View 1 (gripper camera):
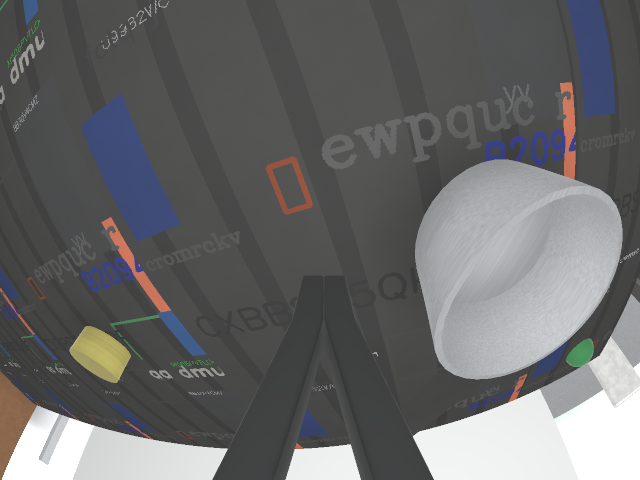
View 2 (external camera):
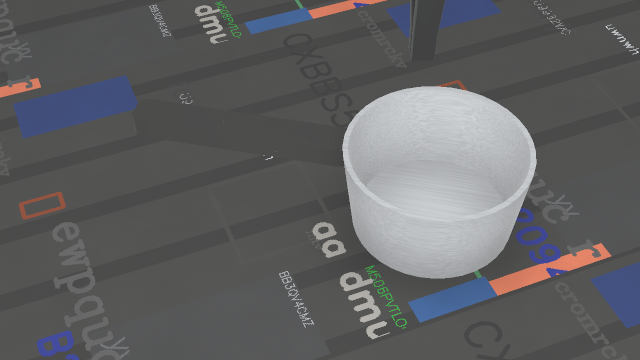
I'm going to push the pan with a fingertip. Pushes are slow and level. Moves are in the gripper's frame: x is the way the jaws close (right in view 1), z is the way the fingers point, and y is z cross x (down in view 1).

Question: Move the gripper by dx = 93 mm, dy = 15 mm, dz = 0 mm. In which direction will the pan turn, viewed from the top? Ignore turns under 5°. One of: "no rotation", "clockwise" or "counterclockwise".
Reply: no rotation
